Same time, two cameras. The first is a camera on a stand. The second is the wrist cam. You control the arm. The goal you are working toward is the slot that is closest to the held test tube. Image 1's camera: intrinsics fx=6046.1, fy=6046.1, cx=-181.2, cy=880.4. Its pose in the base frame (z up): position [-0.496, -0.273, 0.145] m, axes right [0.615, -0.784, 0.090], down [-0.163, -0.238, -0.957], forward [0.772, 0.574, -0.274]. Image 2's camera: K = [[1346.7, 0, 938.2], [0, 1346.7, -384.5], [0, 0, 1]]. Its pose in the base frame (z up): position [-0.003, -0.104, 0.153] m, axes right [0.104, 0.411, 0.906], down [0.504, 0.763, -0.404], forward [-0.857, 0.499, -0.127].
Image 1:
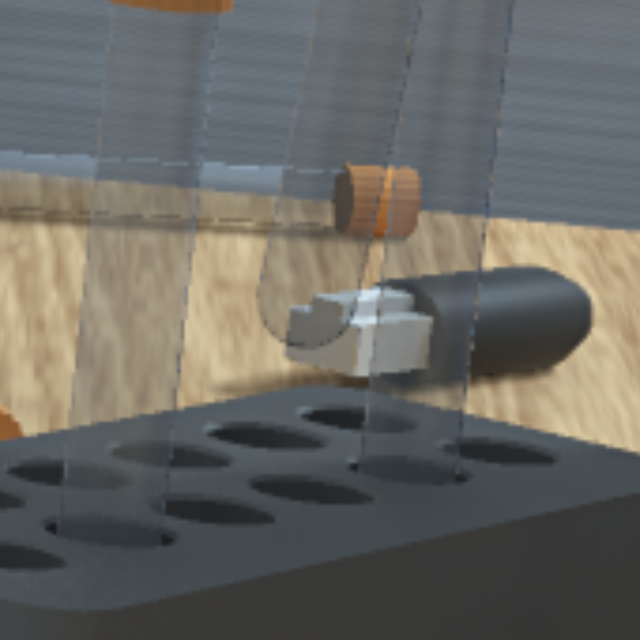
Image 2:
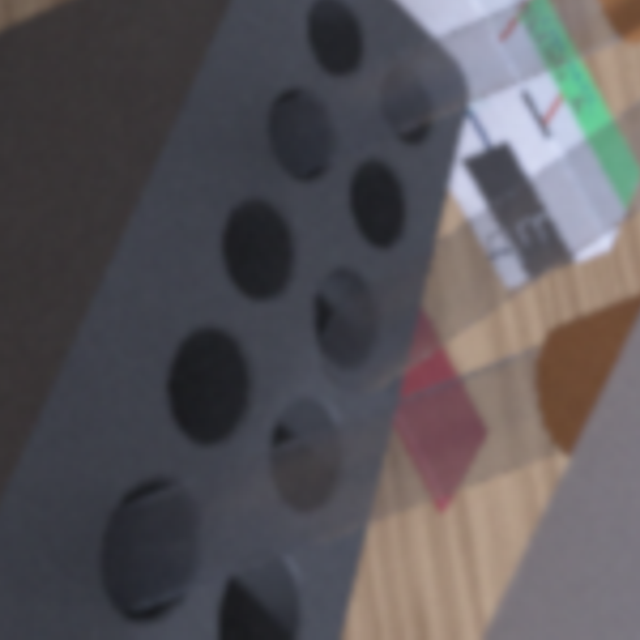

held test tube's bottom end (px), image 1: [297, 343]
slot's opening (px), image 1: [312, 489]
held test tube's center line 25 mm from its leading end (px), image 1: [359, 56]
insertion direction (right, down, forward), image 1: [-0.09, 0.96, 0.27]
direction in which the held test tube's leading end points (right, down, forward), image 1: [-0.16, 0.88, 0.45]
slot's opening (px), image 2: [212, 383]
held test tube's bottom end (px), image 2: [335, 365]
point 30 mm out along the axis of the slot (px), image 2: [483, 276]
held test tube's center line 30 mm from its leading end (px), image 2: [576, 199]
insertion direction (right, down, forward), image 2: [-0.91, 0.40, 0.13]
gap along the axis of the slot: 11 mm
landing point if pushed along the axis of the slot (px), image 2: [235, 404]
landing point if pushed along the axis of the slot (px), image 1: [281, 480]
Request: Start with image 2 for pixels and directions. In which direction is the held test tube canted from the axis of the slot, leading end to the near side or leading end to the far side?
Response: far side
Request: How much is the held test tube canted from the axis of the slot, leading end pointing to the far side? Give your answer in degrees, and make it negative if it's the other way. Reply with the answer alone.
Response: 4
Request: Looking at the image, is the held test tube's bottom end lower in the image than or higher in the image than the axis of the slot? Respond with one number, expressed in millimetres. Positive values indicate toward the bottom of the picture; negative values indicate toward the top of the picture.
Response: 2
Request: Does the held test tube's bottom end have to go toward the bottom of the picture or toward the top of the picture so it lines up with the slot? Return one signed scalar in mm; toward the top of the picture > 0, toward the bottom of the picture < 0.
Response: 2
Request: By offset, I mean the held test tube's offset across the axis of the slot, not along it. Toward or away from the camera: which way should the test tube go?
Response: Toward the camera
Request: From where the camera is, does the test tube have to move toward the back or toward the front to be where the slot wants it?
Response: front
